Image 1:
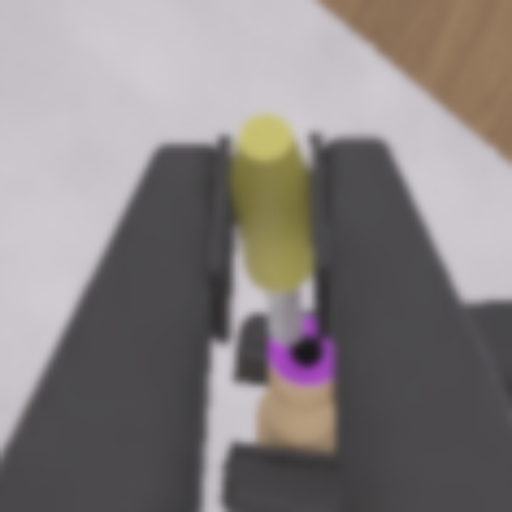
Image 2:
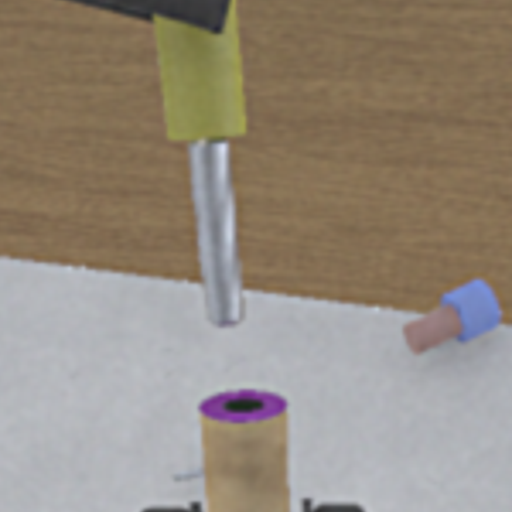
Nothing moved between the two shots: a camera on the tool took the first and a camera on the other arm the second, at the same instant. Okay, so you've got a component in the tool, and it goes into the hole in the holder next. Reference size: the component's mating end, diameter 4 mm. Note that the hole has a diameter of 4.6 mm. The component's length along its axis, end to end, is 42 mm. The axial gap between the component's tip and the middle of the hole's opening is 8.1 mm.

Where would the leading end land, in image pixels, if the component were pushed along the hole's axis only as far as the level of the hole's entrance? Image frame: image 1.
(285, 360)

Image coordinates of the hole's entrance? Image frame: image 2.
(243, 405)

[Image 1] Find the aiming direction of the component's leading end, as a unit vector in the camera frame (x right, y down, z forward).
[0.03, 0.49, 0.87]

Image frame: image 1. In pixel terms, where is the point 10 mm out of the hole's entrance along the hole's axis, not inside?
(310, 314)

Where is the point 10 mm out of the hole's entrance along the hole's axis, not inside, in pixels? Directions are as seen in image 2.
(238, 312)

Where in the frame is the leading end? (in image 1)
(287, 331)

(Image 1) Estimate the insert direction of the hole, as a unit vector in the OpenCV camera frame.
[-0.04, 0.53, 0.85]

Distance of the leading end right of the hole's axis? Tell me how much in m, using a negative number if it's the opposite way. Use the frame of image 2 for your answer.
-0.0013

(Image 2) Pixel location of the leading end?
(226, 323)

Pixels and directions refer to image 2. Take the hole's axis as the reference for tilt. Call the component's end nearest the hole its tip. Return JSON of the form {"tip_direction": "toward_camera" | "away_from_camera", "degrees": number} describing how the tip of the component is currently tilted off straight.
{"tip_direction": "toward_camera", "degrees": 4}

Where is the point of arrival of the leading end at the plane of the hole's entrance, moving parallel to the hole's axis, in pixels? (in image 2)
(230, 397)

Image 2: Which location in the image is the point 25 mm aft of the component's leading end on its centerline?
(199, 54)

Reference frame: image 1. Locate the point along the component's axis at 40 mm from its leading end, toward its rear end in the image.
(267, 151)

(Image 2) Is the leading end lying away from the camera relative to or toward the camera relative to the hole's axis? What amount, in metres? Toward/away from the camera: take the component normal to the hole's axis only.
Away, 0.0027 m

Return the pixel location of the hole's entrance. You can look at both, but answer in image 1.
(306, 351)
